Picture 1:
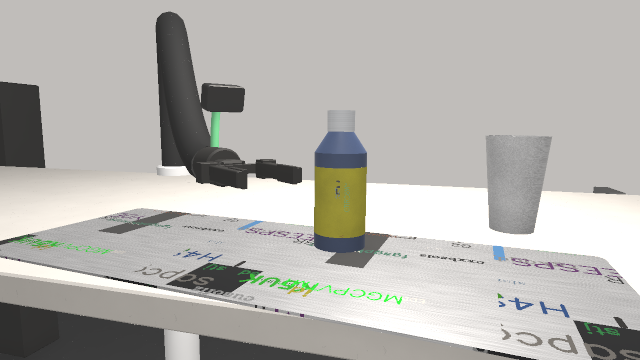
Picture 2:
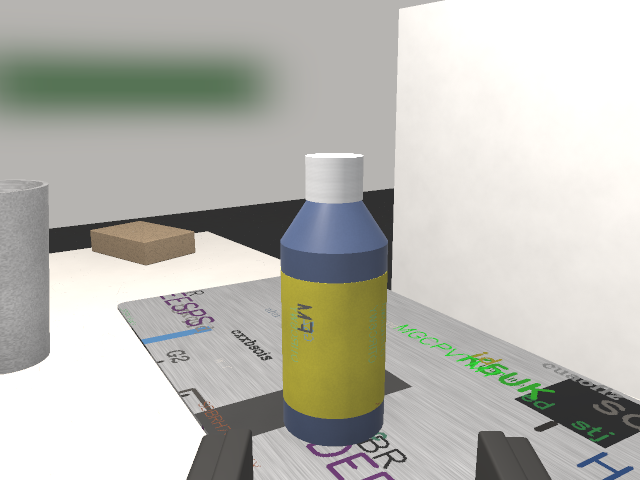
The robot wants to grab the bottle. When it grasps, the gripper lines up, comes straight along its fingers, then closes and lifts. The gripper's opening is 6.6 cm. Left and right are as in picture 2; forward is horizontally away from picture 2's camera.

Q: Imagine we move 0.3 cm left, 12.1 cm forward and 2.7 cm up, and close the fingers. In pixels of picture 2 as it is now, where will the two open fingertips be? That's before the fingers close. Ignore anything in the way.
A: (272, 266) and (406, 267)

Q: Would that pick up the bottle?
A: Yes.
